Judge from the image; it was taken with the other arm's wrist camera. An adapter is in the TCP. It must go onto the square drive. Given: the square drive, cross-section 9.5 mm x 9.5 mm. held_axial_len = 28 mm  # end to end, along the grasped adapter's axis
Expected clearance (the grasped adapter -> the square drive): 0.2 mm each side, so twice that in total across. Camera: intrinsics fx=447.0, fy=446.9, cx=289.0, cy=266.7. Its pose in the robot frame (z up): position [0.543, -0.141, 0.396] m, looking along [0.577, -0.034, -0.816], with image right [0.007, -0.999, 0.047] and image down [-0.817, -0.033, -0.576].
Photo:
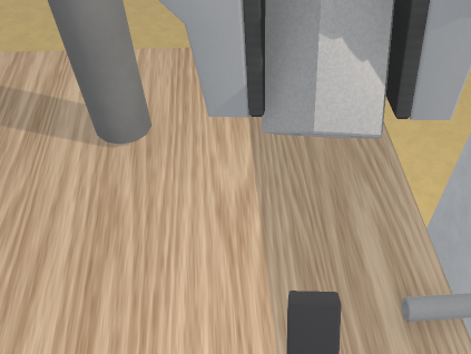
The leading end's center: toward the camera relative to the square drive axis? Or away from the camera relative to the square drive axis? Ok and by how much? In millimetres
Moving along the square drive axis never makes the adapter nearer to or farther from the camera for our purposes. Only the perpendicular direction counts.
Toward, 3.1 mm
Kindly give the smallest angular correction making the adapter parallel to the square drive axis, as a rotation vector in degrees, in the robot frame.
[-1, 4, 1]
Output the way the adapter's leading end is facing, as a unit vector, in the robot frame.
[-0.64, 0.00, -0.77]
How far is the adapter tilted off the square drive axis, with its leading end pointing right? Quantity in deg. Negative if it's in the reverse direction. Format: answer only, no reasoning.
-2
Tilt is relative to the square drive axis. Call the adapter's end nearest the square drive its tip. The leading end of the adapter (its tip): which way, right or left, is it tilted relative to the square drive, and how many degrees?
Left, 2°
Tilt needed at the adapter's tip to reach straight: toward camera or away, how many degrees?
Toward, 4°
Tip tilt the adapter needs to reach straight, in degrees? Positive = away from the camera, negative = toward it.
-4°
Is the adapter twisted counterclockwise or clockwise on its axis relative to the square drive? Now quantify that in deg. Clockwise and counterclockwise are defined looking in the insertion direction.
Clockwise, 11°
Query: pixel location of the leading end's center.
[324, 135]
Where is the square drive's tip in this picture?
[313, 297]
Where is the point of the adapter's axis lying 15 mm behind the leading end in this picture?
[330, 36]
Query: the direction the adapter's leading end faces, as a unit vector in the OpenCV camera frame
[-0.04, 0.96, 0.26]
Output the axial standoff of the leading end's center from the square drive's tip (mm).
28.7 mm
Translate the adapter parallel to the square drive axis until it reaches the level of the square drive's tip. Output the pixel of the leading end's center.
[319, 302]
